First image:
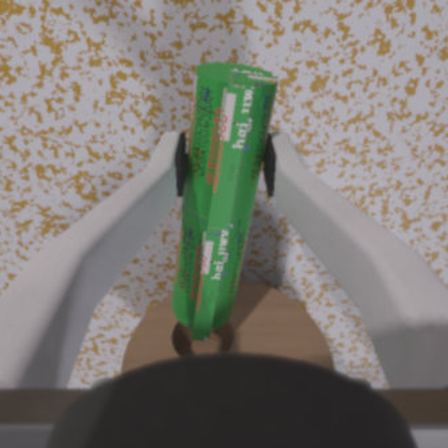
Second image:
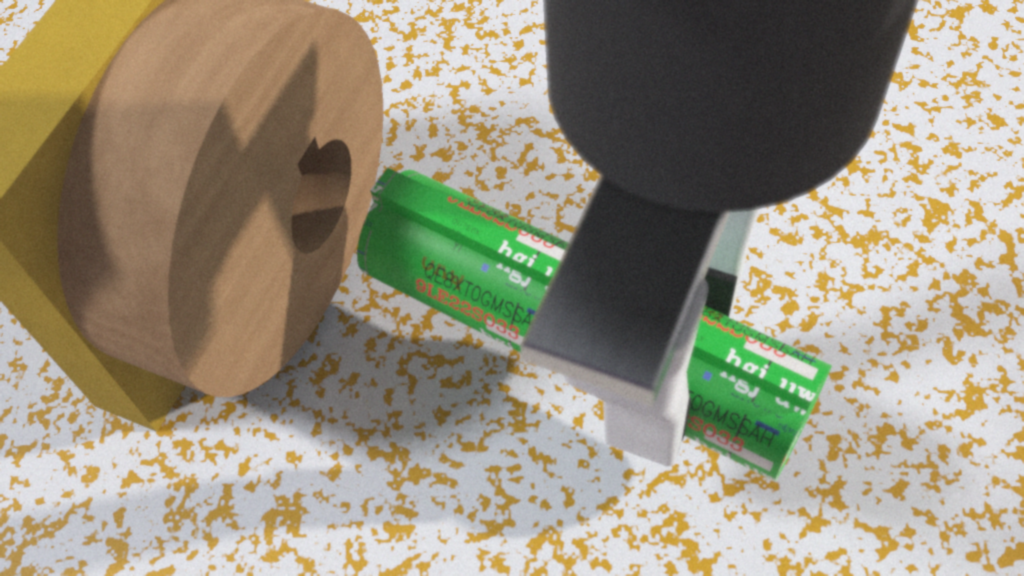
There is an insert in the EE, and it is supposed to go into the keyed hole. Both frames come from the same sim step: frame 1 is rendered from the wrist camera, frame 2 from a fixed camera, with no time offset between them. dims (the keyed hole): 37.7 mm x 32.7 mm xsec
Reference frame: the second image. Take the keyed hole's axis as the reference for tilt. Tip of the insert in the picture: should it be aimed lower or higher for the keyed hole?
lower

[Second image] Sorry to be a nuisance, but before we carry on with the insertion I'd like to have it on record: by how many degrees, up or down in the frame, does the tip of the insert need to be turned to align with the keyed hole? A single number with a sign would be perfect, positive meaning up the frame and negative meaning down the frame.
-7°

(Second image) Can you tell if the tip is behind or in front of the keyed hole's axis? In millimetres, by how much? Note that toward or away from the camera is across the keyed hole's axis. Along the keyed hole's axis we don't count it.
Behind, 1.3 mm

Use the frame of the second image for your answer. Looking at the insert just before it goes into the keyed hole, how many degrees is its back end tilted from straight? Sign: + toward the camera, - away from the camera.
+3°

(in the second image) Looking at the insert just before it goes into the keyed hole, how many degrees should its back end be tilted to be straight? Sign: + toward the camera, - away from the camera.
-3°

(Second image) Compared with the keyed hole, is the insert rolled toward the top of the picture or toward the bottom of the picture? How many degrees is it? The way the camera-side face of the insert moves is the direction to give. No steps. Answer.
0°

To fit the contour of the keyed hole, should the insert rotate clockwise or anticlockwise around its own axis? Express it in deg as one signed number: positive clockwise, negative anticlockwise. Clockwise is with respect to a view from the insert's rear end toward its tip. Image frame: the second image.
0

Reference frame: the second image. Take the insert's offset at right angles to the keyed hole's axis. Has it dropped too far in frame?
Yes

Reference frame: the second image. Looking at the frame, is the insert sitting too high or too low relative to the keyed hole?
Too low
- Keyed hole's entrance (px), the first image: x=203, y=334
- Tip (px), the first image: x=202, y=304
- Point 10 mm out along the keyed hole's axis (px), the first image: x=202, y=321
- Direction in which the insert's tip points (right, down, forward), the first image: [-0.13, 0.90, 0.42]
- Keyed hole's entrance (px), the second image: x=322, y=196
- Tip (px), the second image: x=390, y=222
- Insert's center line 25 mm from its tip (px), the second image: x=468, y=260
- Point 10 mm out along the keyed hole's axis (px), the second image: x=354, y=207
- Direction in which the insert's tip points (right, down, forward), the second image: [-0.86, -0.42, 0.30]
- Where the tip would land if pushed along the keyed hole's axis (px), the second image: x=323, y=200
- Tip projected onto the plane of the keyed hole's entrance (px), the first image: x=203, y=332
